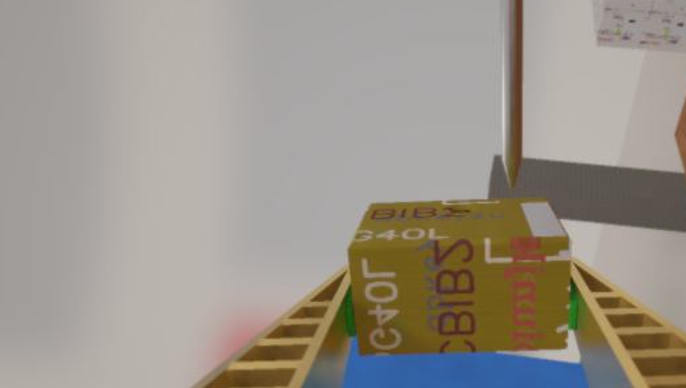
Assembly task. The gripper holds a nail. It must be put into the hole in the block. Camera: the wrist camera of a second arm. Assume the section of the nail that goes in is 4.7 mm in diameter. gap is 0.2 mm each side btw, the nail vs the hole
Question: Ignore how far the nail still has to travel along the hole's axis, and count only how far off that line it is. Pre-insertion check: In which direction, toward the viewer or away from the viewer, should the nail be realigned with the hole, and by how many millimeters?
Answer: Toward the viewer, 3.1 mm
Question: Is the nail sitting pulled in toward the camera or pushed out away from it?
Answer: Pushed out away from the camera, 3.1 mm.
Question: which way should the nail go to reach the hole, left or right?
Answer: left
